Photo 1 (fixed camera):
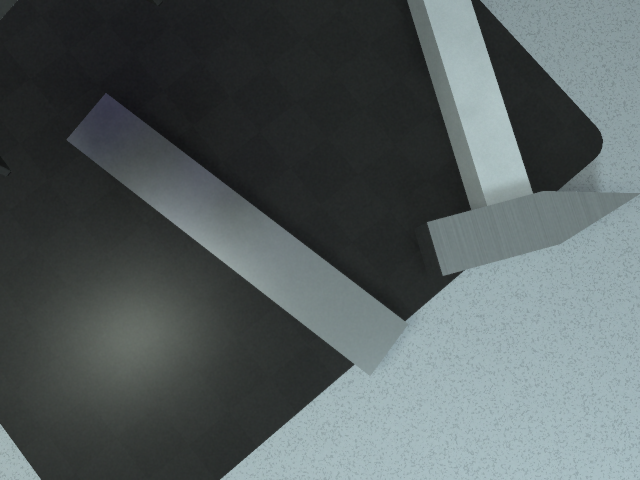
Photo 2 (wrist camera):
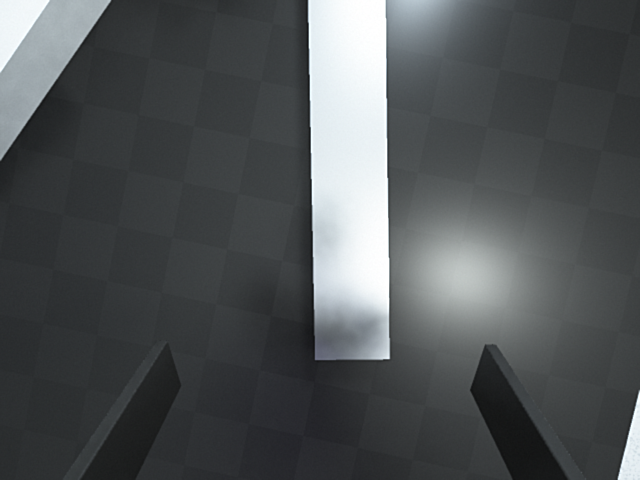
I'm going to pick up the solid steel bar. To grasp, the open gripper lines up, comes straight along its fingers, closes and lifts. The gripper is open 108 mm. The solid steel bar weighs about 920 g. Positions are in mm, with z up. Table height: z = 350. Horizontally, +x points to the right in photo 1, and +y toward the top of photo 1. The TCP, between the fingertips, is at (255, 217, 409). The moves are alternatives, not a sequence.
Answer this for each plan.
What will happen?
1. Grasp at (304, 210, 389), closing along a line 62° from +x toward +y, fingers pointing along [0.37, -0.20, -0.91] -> The fingers miss it, and close on air.
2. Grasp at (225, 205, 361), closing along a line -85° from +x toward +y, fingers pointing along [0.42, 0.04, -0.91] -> It slips out of the fingers as they lift.
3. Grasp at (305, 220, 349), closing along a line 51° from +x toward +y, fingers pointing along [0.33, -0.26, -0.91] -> A finger hits the solid steel bar on the way in.
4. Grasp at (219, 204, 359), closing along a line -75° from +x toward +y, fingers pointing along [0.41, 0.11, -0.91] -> It slips out of the fingers as they lift.
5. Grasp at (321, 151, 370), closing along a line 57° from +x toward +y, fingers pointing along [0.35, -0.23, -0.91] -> The fingers miss it, and close on air.
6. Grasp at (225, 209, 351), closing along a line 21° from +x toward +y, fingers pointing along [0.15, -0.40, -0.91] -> A finger hits the table on the way in.
